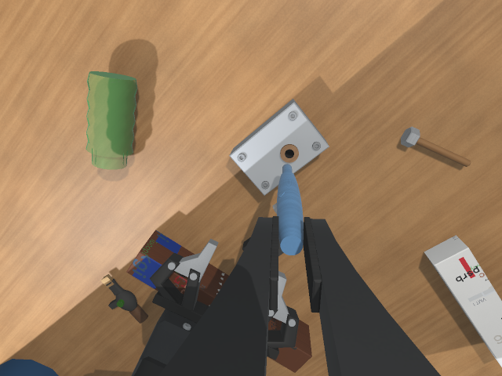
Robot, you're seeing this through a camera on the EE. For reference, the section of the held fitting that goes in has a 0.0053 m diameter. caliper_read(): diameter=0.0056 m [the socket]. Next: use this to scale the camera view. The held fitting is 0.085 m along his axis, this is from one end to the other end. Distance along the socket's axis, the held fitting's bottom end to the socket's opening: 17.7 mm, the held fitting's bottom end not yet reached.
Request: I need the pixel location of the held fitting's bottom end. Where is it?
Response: [287, 168]
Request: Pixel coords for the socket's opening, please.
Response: [289, 153]
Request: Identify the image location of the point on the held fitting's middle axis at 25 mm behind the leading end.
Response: [287, 183]
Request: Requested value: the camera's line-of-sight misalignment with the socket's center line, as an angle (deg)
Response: 15
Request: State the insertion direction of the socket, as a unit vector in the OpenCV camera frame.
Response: [0.08, -0.35, 0.93]
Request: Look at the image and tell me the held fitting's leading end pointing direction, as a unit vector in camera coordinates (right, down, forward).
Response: [0.08, -0.35, 0.93]
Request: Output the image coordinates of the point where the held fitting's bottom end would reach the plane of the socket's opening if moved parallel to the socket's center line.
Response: [286, 159]
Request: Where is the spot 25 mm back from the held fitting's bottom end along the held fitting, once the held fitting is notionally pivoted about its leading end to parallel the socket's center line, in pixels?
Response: [287, 183]
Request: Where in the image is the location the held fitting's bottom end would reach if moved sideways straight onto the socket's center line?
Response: [290, 161]
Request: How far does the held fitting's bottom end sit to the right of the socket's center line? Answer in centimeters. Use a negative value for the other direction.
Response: -0.20
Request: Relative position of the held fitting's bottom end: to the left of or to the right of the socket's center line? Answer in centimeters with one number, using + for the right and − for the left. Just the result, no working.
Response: -0.20
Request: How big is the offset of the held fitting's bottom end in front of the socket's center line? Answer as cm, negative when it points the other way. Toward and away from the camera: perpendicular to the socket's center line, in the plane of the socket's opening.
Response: -0.35
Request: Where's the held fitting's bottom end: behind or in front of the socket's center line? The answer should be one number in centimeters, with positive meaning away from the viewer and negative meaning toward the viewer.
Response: 0.35
